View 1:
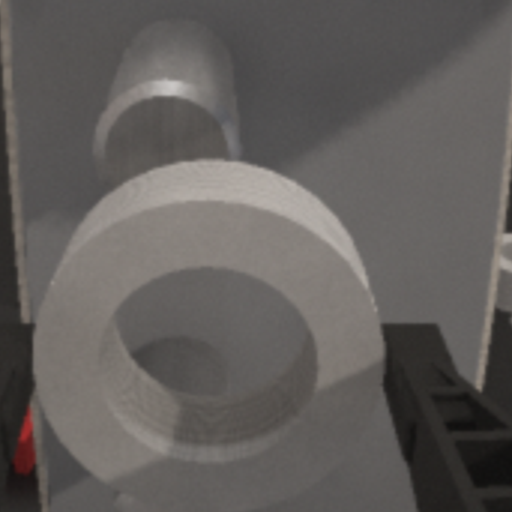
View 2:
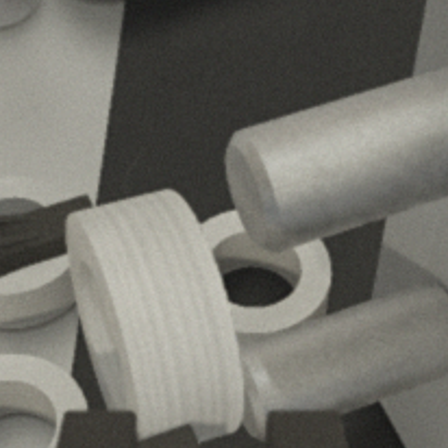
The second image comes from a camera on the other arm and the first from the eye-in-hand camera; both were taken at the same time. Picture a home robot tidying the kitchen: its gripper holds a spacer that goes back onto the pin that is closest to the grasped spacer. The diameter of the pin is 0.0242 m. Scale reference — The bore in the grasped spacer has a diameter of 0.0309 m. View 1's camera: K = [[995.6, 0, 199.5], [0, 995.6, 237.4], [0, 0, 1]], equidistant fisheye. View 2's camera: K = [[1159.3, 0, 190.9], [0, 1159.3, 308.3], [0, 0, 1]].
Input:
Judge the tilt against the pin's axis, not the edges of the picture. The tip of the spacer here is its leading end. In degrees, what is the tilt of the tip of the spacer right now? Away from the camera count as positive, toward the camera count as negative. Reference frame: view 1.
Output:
+3.3°
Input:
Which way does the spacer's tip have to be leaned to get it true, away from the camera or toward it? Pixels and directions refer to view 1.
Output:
Toward
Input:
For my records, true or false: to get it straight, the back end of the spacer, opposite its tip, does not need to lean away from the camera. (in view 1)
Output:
False
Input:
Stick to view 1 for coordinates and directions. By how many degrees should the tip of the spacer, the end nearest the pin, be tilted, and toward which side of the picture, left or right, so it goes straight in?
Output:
1.7° to the left
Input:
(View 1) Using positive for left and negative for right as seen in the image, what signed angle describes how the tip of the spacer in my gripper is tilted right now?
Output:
-1.7°
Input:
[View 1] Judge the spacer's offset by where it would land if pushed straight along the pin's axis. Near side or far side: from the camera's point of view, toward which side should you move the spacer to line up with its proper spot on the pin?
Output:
Near side
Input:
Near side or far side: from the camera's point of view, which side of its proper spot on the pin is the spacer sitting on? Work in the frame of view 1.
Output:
Far side
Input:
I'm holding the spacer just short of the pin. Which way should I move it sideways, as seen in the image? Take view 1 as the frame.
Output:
Left.
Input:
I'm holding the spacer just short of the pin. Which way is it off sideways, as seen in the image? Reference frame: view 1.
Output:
Right.
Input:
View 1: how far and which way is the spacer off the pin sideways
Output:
8.5 mm right
